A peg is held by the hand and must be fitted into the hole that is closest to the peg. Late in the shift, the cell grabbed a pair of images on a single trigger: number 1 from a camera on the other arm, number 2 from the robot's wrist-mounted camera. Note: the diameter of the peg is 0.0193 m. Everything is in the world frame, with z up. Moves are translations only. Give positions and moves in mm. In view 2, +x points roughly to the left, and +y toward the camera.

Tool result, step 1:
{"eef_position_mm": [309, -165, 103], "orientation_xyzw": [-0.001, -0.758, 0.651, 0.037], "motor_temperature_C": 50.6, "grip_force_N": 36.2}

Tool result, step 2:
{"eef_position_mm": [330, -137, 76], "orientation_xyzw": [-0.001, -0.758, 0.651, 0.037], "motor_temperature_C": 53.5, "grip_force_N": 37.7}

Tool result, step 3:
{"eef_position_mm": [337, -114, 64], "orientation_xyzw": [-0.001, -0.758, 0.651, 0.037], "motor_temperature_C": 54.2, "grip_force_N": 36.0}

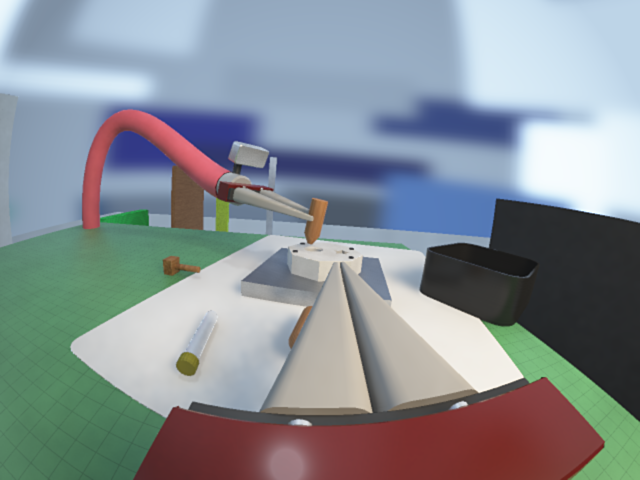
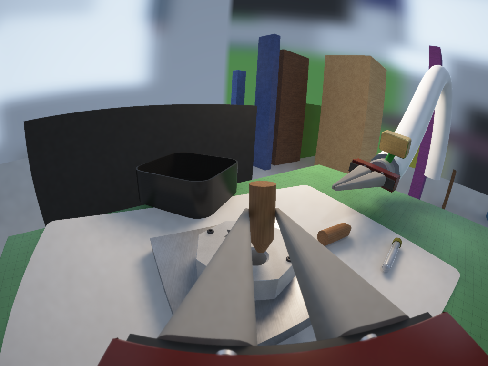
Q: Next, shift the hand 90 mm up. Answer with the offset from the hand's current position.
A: [0, 0, 90]
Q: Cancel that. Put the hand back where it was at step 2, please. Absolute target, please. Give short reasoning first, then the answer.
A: Now at [337, -114, 64]
Move by [-7, -23, 12]
x: 337 - 7 = 330
y: -114 - 23 = -137
z: 64 + 12 = 76
Answer: [330, -137, 76]
